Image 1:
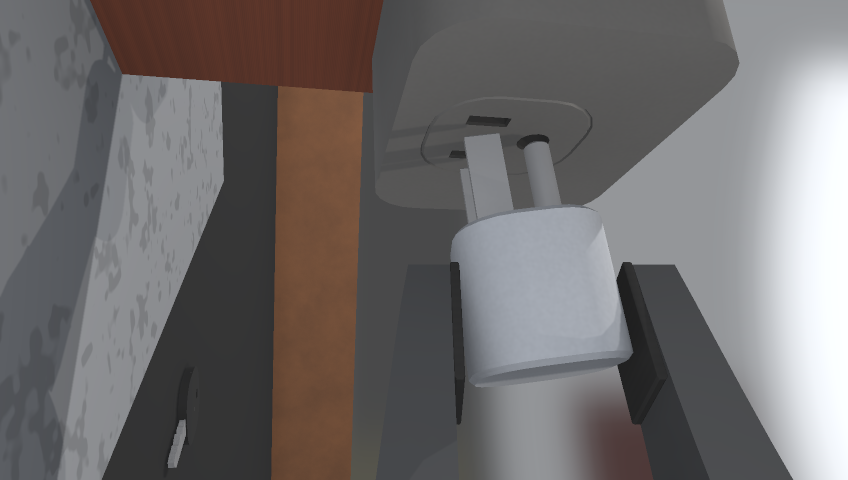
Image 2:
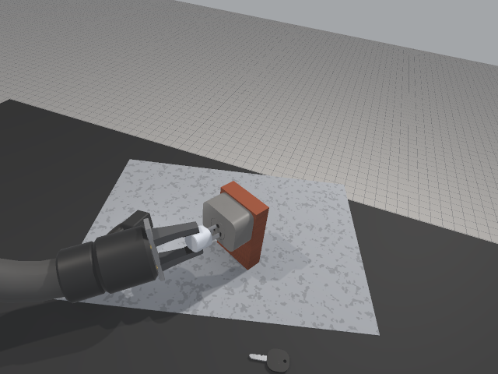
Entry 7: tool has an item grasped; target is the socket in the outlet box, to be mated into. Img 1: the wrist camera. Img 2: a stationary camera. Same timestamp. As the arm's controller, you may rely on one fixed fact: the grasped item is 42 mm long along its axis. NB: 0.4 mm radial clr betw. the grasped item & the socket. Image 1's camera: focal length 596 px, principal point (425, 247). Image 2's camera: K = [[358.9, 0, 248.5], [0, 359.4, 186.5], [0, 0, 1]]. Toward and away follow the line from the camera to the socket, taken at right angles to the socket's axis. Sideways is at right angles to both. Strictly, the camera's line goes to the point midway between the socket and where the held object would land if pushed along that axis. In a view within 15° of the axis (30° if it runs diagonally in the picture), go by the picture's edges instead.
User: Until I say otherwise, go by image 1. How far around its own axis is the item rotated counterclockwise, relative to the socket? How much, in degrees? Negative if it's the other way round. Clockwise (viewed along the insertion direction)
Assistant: 12
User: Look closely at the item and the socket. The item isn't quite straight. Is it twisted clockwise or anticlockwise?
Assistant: anticlockwise
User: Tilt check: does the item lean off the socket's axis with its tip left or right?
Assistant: Left
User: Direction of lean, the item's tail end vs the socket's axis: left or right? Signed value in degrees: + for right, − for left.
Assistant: 4
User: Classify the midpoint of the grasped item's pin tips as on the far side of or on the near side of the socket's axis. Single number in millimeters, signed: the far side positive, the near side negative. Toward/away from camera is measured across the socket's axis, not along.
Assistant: -0.9
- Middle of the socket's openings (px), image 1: (504, 140)
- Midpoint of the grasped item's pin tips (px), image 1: (504, 149)
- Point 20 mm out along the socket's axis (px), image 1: (514, 238)
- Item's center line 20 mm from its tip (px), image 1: (523, 249)
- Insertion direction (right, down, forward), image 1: [-0.05, -0.94, 0.33]
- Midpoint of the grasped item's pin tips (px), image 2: (215, 229)
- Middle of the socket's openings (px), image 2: (217, 229)
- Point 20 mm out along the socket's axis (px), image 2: (206, 235)
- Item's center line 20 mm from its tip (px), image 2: (204, 235)
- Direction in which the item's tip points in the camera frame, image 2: [0.71, -0.32, 0.63]
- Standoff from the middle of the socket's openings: 2.3 mm
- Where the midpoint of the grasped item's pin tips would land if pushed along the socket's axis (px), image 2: (217, 229)
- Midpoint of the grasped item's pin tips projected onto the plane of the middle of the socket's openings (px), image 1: (503, 138)
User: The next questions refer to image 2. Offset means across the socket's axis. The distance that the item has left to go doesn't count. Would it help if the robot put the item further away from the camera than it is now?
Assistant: No
